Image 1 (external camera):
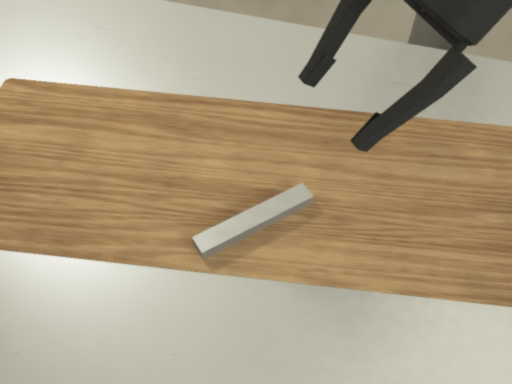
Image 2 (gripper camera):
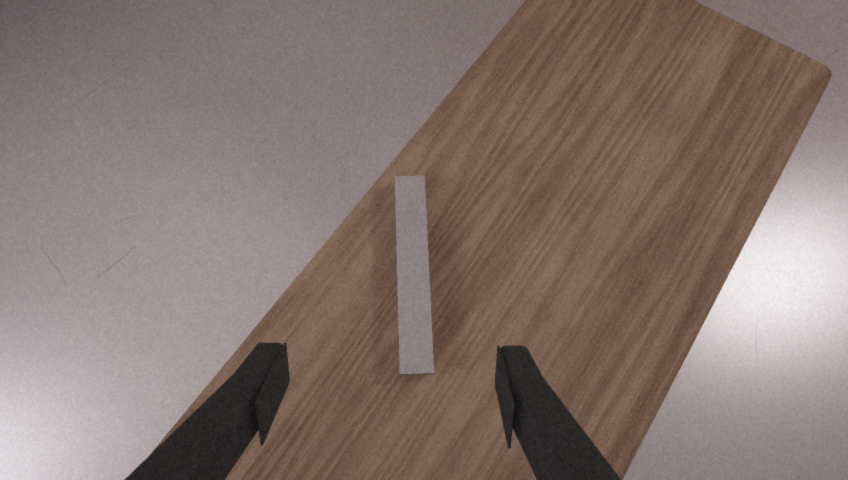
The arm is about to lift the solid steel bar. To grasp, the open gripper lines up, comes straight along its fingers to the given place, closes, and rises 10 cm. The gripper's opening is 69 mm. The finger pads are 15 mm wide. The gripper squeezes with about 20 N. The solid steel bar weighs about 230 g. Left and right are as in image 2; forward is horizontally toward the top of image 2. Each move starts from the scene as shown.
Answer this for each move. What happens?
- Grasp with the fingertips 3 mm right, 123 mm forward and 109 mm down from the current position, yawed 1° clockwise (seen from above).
It's held firmly, and lifts cleanly.
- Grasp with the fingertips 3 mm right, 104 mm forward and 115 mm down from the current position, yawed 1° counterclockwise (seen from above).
It's held firmly, and lifts cleanly.
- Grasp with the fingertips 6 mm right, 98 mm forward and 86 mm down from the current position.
The fingers miss it, and close on air.
